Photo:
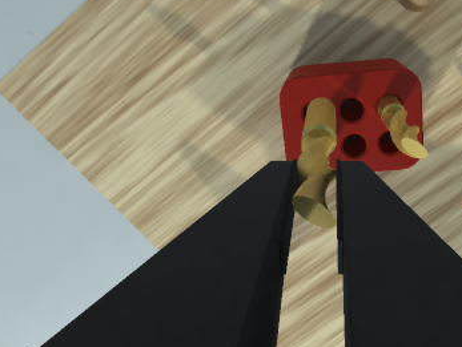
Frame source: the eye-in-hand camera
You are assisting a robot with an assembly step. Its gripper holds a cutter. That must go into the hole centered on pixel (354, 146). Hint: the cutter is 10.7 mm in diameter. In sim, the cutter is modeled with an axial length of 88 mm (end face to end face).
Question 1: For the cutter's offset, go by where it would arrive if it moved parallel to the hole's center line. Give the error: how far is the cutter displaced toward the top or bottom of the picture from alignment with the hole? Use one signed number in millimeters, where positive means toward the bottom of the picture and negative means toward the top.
-26 mm
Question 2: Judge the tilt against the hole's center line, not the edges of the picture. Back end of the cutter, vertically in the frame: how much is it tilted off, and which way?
1.6°, down
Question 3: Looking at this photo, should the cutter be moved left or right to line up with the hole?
It should be moved right.
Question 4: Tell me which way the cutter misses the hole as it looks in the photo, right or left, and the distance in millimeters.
Left, 15 millimeters
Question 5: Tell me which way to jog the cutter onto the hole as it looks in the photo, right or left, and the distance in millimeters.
Right, 15 millimeters
